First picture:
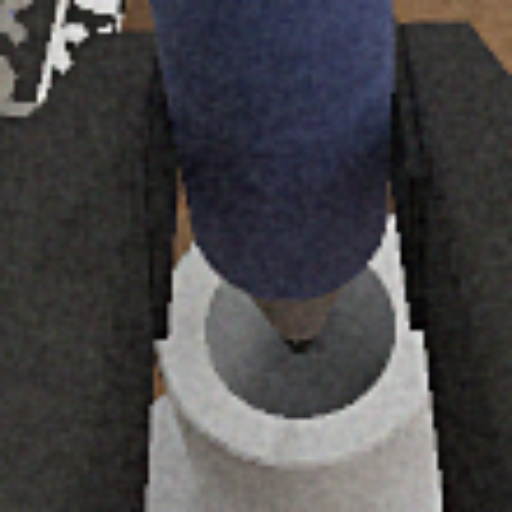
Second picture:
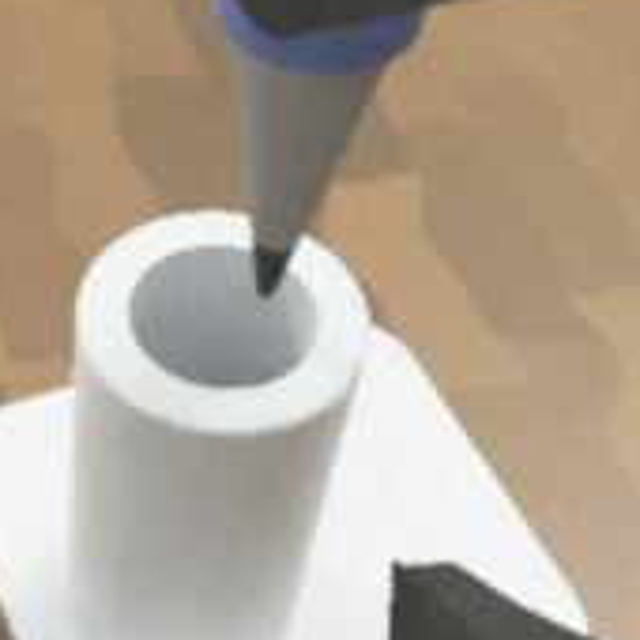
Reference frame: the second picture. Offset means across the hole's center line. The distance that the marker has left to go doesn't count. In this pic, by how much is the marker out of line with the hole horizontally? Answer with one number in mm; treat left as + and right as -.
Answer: -3.0 mm
